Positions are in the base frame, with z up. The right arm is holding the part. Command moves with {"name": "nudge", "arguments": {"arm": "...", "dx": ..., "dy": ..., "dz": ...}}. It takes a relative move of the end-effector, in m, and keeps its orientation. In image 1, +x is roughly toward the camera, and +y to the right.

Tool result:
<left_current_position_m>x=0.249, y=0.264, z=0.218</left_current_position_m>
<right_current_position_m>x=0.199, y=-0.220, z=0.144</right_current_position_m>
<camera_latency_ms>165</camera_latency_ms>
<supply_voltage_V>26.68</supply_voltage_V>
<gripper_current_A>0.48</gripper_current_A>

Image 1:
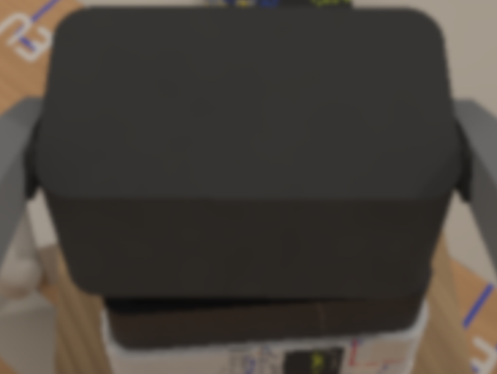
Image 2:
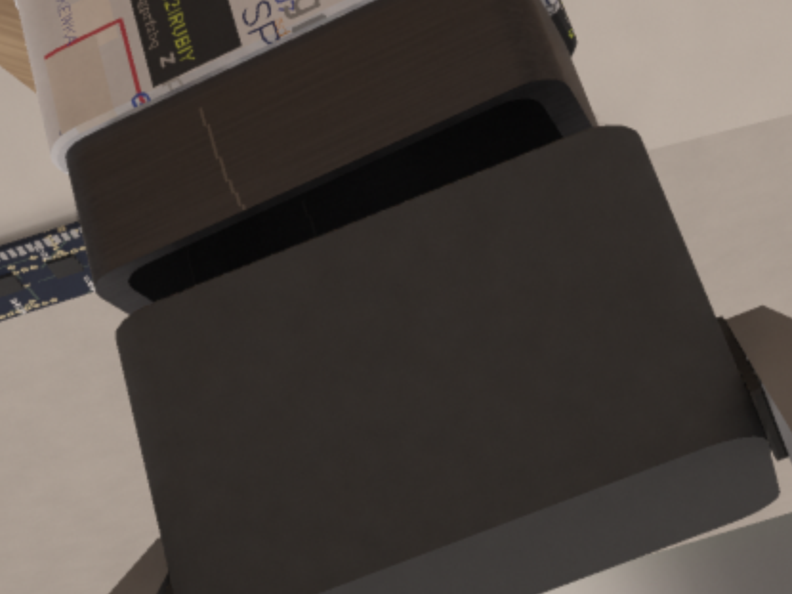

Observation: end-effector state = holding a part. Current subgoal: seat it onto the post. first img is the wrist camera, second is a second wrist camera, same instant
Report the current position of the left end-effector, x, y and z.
x=0.249, y=0.264, z=0.218
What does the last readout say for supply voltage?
26.68 V
